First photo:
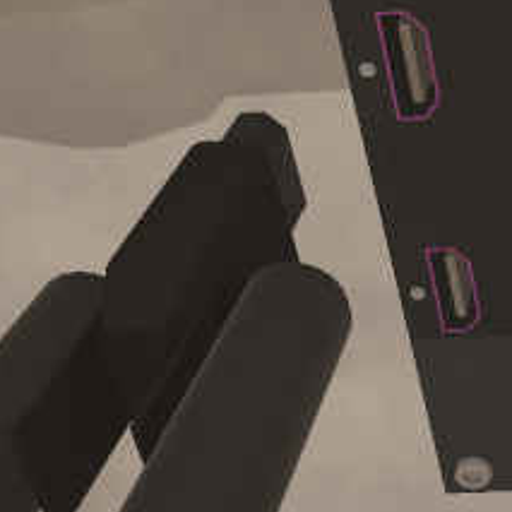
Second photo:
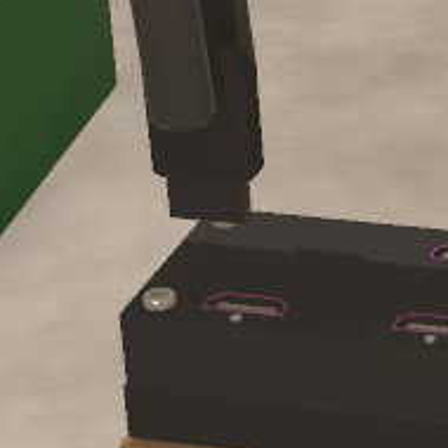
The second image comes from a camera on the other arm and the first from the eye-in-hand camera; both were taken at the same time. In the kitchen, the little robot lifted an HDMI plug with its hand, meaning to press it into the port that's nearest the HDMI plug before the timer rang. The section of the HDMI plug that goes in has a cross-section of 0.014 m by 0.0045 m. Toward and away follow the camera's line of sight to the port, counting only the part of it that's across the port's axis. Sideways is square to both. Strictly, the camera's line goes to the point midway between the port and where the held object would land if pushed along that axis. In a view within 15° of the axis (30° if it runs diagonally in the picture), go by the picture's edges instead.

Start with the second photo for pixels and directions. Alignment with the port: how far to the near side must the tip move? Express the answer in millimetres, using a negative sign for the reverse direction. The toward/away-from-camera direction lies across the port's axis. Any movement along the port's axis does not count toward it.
-9.0

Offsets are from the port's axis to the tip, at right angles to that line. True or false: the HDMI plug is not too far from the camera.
True

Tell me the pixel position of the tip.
(213, 215)

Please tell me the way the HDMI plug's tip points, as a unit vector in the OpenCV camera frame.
[-0.01, 0.91, 0.40]

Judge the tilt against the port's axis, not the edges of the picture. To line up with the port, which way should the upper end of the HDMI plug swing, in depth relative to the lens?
Away from the lens

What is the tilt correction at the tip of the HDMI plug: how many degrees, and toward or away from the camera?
2° toward the camera

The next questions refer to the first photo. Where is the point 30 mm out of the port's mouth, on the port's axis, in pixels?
(357, 201)

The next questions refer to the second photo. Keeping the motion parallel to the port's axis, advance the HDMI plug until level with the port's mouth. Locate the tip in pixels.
(222, 331)

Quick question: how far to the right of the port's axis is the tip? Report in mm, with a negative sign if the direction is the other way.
-4.7

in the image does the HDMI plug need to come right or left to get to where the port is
right

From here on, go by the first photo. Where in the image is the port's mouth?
(410, 66)

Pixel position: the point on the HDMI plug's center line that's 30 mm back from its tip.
(167, 355)

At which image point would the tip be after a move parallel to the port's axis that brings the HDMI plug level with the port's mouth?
(329, 65)

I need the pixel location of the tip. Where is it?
(277, 166)

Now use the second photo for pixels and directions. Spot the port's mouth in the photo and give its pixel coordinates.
(246, 303)

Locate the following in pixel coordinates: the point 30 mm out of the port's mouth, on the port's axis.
(236, 158)

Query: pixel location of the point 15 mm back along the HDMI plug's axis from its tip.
(205, 139)

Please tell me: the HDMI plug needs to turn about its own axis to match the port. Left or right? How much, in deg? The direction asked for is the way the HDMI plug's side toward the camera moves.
0 degrees
